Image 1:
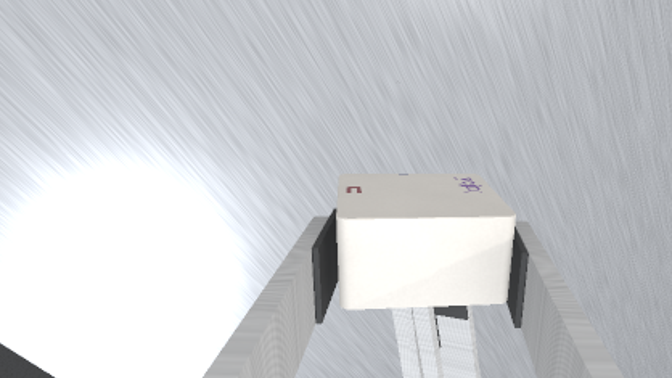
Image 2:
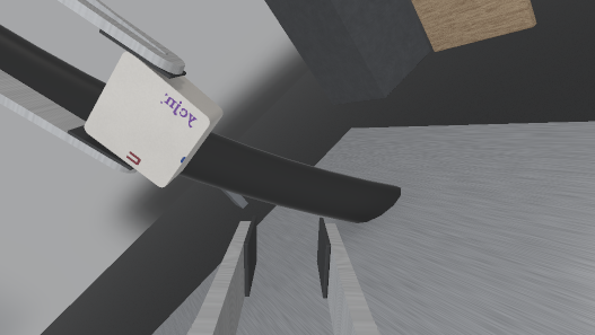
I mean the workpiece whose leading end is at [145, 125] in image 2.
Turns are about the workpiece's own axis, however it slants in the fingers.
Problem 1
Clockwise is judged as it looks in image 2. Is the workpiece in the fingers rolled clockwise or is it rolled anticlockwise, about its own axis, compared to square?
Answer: Clockwise

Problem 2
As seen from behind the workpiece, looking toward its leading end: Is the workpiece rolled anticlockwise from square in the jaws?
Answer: Yes

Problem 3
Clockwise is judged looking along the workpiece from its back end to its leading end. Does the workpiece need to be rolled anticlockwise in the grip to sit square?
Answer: No

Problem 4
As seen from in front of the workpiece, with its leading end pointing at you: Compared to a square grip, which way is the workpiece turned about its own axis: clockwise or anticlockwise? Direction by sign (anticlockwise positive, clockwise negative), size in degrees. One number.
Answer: -8
